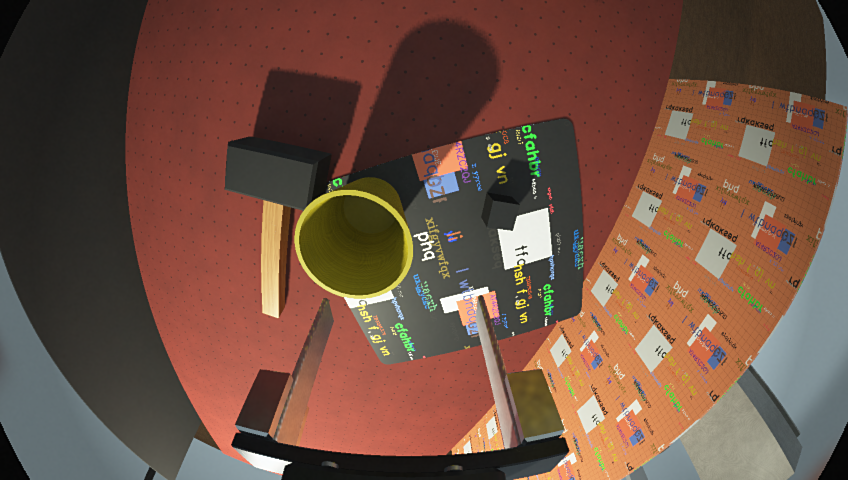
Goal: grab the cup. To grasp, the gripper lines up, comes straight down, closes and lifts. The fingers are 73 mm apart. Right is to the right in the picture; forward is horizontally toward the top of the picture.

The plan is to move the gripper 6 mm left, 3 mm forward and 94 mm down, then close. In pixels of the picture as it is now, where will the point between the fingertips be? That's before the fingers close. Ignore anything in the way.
(400, 228)

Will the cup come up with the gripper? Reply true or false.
true

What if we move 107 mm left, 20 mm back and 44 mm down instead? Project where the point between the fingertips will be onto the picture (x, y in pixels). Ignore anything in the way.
(262, 287)

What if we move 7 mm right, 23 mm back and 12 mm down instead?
(417, 327)

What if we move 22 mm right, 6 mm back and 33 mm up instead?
(452, 368)

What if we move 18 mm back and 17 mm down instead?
(405, 316)

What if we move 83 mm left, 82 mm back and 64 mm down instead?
(315, 333)

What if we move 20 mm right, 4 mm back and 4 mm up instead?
(443, 320)

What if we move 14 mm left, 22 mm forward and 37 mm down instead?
(378, 237)

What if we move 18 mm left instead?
(367, 309)
